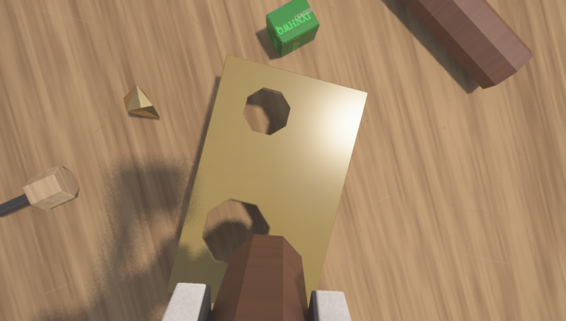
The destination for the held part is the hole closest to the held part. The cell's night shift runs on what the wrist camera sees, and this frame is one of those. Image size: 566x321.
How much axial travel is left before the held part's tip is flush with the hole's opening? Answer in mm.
Hard to tell from nearly end-on: roughly 24 to 41 mm. A look from the side would help.
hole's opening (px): (235, 232)
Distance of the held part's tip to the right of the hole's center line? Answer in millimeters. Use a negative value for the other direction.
15.7
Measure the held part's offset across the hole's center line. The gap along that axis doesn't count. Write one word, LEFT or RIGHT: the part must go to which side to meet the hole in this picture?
LEFT
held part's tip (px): (266, 267)
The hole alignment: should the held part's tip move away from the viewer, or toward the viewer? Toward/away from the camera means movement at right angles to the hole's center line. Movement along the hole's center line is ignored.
toward
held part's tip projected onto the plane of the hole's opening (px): (266, 245)
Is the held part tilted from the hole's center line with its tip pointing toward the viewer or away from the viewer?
toward
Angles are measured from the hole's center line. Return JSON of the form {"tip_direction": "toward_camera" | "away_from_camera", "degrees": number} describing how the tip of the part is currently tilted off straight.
{"tip_direction": "toward_camera", "degrees": 8}
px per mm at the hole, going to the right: 2.1
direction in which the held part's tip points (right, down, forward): [0.00, -0.16, 0.99]
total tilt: 8°
